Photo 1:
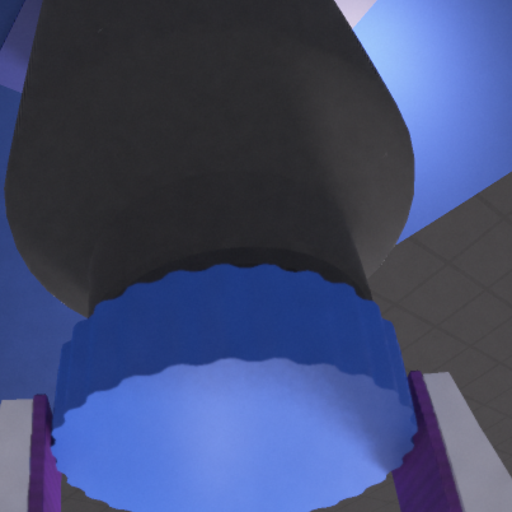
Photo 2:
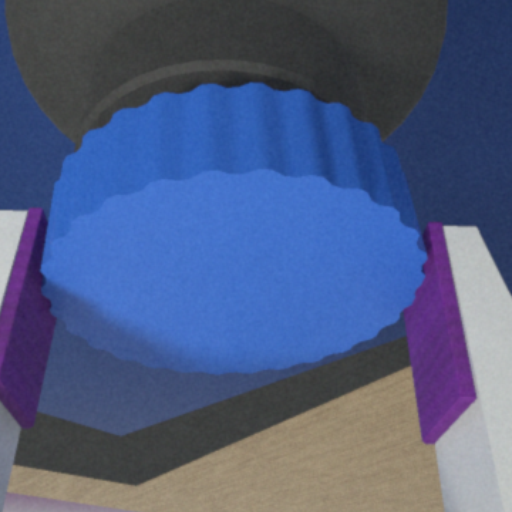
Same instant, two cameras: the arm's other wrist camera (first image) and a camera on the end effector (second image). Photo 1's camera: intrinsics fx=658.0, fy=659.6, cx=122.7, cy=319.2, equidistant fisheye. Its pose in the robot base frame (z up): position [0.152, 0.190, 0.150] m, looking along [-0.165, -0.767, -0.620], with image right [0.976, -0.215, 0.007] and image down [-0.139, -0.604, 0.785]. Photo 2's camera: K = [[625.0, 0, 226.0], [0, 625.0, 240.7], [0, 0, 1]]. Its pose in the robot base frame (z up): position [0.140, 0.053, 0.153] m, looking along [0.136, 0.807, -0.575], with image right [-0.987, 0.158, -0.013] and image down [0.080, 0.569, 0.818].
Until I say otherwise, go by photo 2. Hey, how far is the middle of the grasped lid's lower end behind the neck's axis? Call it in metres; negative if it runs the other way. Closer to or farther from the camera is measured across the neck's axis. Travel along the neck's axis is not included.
0.000
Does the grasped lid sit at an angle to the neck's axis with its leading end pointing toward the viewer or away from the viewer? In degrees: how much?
1° away
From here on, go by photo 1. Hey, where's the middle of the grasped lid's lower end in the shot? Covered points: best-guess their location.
(230, 379)
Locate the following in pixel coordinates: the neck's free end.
(233, 345)
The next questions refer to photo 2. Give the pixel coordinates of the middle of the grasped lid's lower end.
(230, 218)
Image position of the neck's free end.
(223, 183)
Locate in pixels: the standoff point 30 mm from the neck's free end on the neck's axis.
(218, 398)
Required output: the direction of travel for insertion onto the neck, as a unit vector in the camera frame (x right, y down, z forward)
[0.01, -0.82, 0.57]
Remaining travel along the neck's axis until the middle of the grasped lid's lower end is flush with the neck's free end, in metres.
0.006 m
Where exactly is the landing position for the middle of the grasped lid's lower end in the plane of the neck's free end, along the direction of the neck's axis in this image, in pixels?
(230, 185)
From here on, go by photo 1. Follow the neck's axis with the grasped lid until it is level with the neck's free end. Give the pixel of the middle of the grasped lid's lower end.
(226, 344)
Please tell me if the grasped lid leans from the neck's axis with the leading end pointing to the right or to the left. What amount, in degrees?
3° right
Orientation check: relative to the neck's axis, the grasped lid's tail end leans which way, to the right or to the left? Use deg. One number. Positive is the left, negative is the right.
3
